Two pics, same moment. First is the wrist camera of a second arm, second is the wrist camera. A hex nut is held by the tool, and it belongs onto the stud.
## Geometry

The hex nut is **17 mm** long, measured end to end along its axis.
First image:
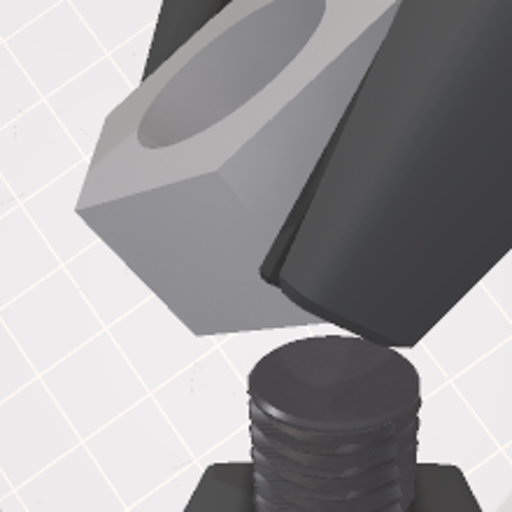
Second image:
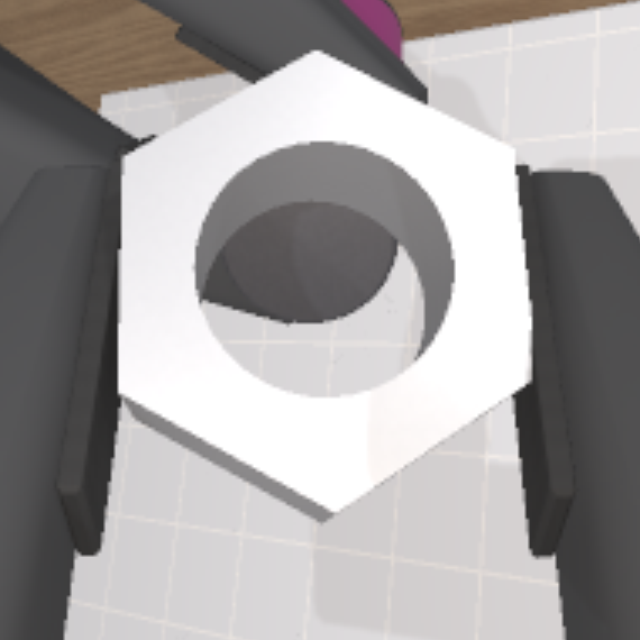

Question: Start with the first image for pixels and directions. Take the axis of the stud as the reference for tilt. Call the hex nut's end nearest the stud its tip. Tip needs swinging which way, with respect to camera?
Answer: Toward the camera.
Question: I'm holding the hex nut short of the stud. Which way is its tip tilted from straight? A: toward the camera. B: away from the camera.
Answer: B
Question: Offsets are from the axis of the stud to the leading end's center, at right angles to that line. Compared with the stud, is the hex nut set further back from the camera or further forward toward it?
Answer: Further back
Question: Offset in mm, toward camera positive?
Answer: -2 mm
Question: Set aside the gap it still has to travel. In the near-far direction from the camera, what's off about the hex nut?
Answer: It's too far from the camera.
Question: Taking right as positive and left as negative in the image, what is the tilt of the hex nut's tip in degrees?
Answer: 32°
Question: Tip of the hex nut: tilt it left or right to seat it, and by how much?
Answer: Left by 32°
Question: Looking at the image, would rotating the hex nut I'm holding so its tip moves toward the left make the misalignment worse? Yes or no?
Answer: No
